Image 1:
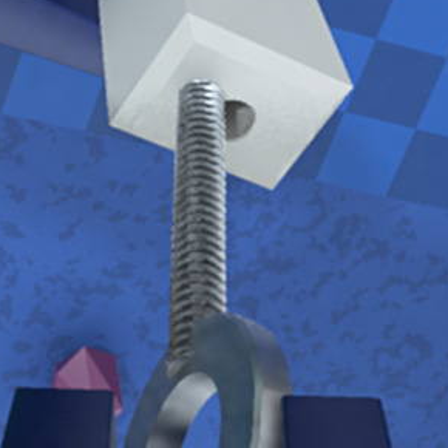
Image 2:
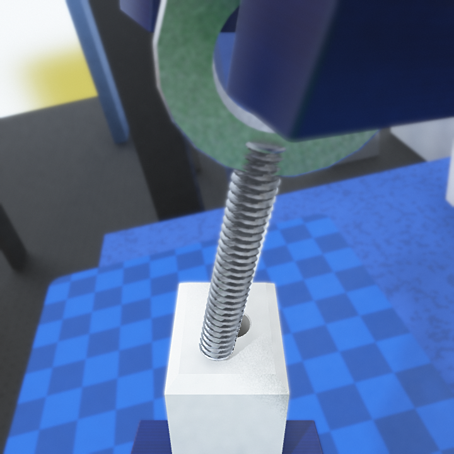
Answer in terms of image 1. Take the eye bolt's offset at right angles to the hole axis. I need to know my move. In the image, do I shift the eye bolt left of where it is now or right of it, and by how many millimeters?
Right of it, 2 mm

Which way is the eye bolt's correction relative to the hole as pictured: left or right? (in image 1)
Right

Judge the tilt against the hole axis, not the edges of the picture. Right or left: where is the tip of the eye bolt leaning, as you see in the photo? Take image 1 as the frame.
right

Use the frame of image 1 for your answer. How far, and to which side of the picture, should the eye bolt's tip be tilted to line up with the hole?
9° to the left

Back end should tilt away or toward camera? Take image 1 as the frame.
toward

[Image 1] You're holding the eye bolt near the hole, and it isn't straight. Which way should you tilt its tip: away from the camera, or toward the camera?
away

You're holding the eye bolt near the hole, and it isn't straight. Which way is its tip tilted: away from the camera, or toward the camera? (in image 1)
toward

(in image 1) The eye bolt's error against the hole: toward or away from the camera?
Toward

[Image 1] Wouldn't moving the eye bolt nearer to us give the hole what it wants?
No
